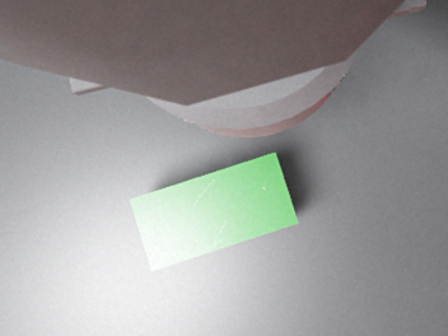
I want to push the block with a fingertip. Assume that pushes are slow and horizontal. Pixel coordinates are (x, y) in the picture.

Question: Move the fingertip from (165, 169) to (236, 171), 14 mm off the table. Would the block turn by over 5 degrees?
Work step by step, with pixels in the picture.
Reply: In the picture, it goes mostly right.
The center of mass is at (218, 208).
The push's line passes above the center of mass.
Pushing right, above the center of mass, turns it clockwise.
Answer: Yes.
